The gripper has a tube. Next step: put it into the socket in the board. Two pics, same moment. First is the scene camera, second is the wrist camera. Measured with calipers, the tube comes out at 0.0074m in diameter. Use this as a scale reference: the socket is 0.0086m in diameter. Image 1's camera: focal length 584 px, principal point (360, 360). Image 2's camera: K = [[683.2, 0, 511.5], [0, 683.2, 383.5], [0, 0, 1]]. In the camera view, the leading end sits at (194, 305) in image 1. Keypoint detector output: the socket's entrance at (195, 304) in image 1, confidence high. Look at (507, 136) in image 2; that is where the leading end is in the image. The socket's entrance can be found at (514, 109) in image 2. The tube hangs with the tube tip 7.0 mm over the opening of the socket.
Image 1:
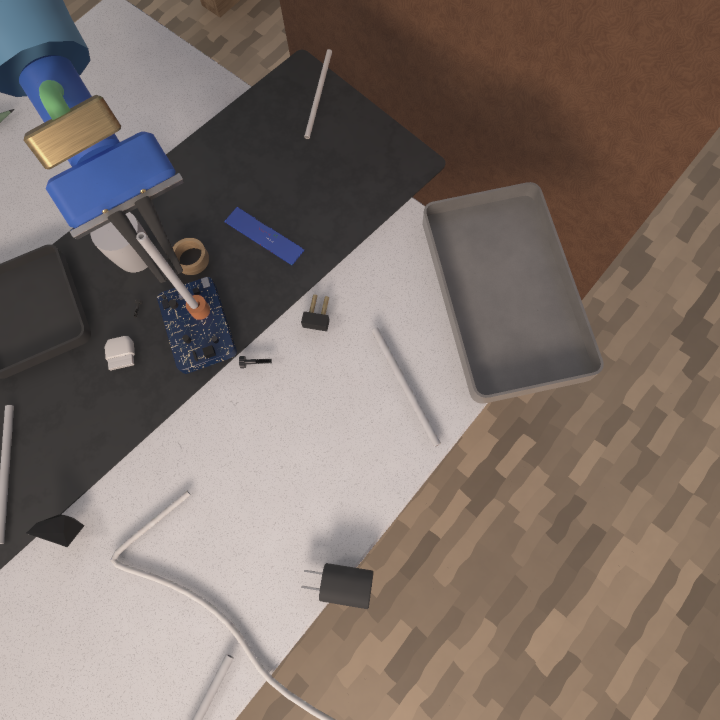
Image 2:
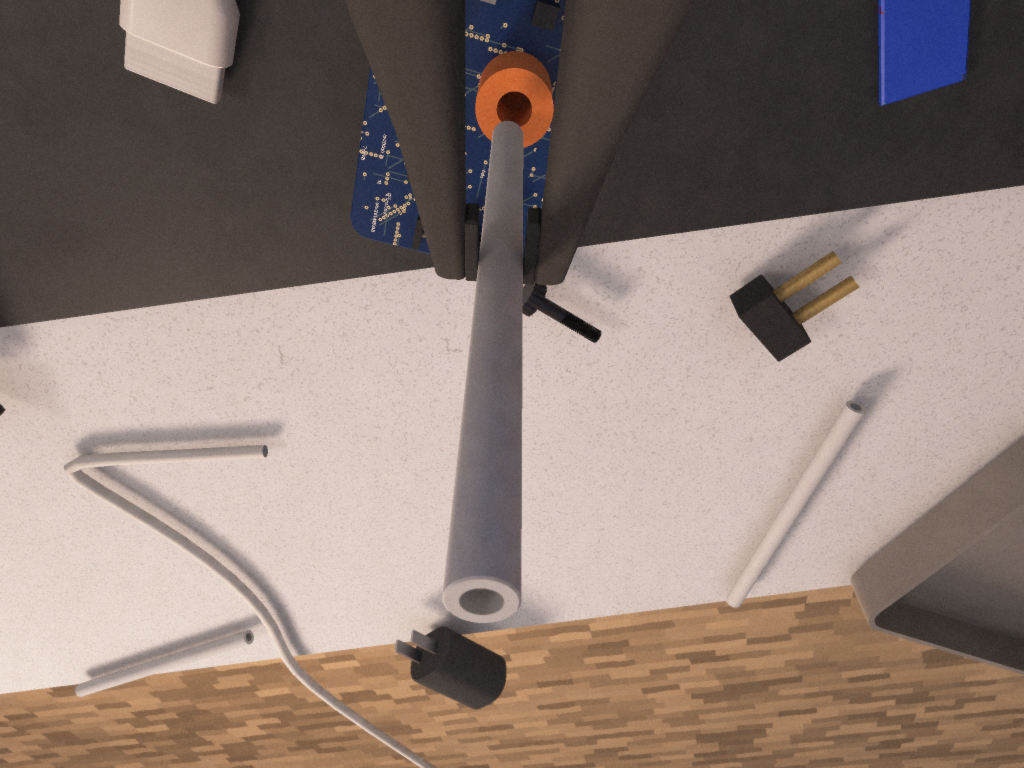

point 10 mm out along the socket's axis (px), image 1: (192, 299)
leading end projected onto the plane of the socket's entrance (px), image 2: (508, 127)
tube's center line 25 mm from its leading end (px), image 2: (505, 177)
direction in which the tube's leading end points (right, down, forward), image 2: [0.01, -0.62, 0.78]
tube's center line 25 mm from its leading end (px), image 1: (185, 294)
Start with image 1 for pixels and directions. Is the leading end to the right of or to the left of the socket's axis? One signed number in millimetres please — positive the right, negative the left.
1.2
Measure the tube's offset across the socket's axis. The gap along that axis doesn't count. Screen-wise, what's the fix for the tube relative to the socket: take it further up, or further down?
Take it further up on the screen.
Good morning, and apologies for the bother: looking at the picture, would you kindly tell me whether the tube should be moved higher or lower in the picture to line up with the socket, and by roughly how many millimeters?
Higher, by 4.2 mm
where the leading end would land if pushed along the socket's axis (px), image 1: (196, 308)
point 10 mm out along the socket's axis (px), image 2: (513, 123)
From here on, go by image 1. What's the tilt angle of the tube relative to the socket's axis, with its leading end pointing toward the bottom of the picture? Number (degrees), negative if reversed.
0
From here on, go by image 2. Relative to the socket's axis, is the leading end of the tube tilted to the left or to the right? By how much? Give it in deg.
0°
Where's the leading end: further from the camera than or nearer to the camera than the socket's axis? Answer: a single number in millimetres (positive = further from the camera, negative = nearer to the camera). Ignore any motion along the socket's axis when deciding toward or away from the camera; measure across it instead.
4.2
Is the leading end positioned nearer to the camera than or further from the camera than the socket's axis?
further
